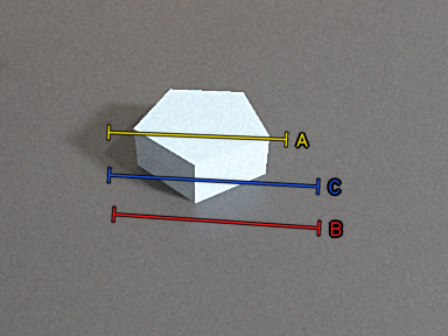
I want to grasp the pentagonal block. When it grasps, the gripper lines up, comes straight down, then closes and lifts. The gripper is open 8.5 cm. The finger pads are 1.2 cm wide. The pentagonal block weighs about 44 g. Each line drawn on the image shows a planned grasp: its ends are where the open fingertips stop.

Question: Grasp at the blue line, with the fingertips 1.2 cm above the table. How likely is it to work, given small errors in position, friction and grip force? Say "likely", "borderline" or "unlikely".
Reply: unlikely
